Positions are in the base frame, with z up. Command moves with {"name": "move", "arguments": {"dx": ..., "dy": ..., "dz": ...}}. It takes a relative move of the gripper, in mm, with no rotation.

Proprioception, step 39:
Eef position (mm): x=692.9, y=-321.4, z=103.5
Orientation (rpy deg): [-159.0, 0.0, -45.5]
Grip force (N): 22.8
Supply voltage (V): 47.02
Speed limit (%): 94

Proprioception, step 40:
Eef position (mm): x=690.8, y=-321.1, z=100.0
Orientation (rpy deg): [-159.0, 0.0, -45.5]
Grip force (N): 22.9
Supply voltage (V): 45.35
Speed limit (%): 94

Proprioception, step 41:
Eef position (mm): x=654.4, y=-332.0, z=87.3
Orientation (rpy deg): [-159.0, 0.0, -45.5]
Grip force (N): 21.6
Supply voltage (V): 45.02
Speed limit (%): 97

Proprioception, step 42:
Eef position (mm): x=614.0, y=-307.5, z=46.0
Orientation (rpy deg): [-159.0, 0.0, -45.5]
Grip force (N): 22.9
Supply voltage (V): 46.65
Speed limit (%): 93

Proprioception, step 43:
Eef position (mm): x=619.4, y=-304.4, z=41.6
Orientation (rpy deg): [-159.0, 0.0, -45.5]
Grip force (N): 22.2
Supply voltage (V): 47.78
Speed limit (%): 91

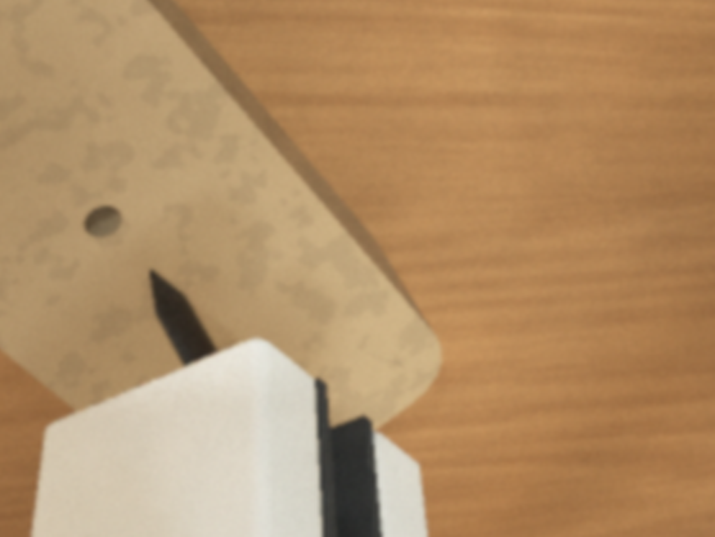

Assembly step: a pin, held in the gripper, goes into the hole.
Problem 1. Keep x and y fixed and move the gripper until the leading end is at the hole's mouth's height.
{"name": "move", "arguments": {"dx": 0.0, "dy": 0.0, "dz": -9.4}}
